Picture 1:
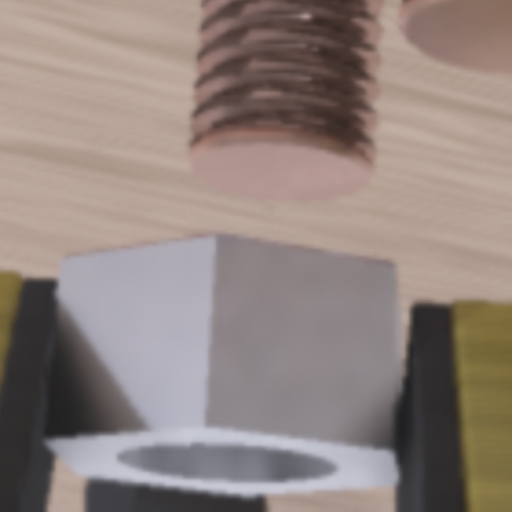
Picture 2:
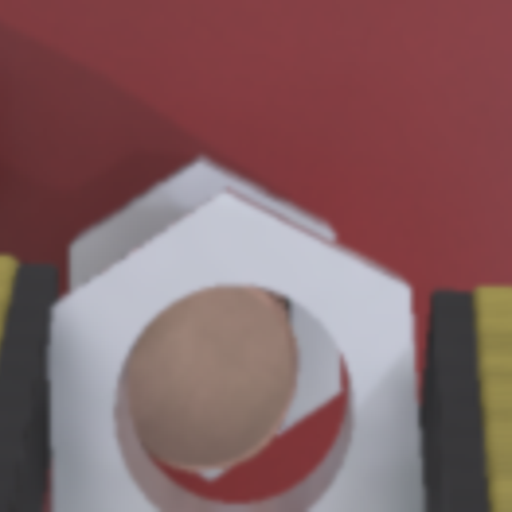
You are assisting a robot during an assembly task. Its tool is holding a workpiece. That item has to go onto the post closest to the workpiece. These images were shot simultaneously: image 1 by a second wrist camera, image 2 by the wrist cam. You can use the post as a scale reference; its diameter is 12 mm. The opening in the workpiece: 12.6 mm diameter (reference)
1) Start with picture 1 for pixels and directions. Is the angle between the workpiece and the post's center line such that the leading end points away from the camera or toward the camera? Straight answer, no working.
toward
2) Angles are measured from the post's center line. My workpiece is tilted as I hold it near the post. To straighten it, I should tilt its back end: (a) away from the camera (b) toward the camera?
b
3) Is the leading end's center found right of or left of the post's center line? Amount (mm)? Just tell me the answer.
left, 2.1 mm
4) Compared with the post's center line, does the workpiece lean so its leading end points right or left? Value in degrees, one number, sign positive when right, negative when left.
-2
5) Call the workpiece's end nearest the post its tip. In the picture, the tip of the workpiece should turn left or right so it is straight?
right
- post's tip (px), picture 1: (280, 173)
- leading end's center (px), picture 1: (237, 280)
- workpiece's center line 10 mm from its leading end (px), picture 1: (227, 460)
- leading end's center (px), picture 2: (237, 386)
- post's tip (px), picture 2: (201, 370)
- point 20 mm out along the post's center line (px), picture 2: (198, 425)
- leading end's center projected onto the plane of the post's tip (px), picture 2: (237, 370)
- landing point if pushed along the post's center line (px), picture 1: (246, 171)
